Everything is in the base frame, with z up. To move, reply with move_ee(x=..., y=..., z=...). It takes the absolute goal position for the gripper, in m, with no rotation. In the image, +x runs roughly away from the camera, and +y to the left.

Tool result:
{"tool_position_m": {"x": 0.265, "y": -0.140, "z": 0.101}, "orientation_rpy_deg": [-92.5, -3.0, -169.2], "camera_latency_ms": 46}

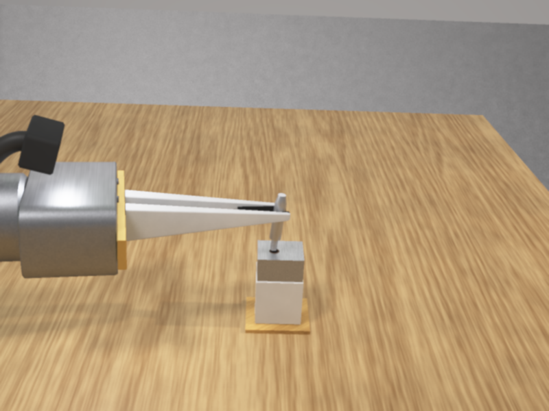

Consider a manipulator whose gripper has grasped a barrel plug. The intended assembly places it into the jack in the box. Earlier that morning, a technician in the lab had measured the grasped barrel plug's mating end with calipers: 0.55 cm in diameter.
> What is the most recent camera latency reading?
46 ms
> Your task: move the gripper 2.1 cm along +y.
move_ee(x=0.265, y=-0.119, z=0.101)
